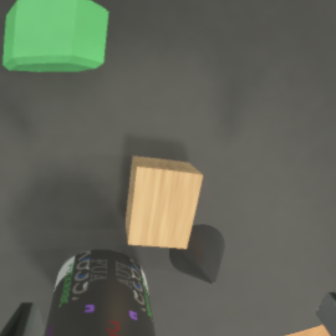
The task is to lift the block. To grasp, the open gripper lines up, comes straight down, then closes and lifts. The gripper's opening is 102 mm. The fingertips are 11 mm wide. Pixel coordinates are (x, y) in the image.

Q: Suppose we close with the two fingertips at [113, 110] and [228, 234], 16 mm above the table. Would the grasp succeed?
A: No.
